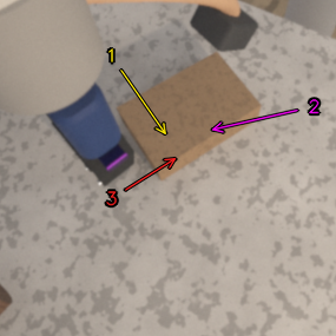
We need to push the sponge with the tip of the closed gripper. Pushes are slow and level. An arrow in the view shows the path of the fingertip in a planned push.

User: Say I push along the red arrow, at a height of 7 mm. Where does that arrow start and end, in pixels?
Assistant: From (125, 189) to (174, 158)

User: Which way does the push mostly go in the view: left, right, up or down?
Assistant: right

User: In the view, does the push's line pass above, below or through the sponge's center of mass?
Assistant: Below it

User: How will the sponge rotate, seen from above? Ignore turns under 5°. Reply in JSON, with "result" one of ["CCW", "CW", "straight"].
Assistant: {"result": "CCW"}
